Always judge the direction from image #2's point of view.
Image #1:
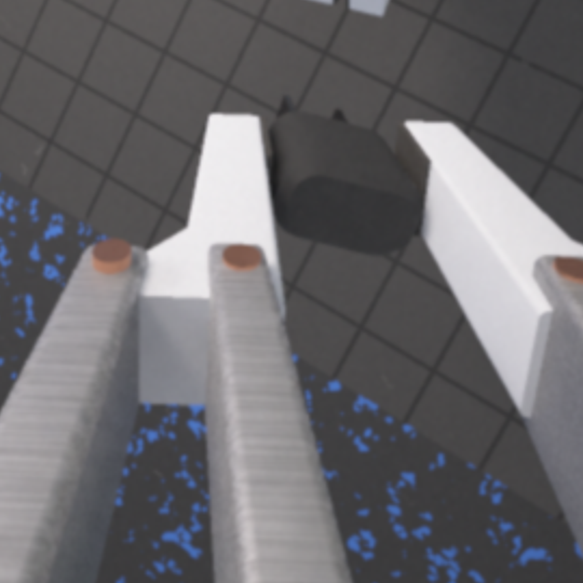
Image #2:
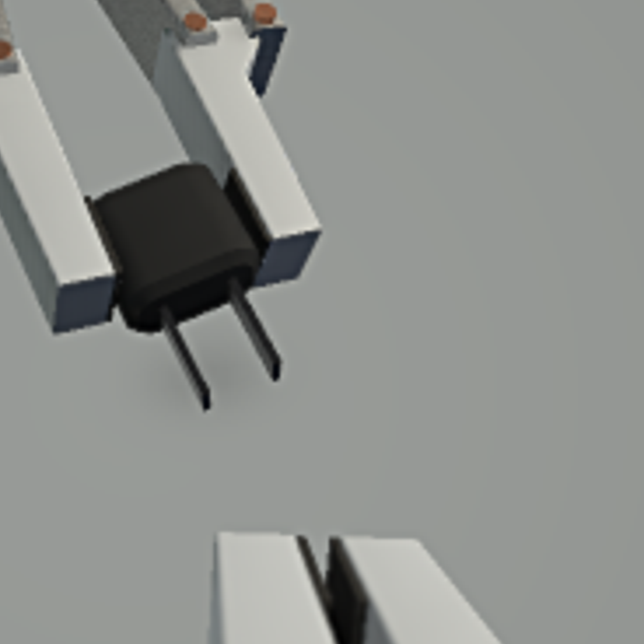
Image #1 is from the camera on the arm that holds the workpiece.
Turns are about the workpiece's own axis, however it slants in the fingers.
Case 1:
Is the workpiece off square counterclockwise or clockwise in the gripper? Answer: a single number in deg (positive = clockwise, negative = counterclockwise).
-15
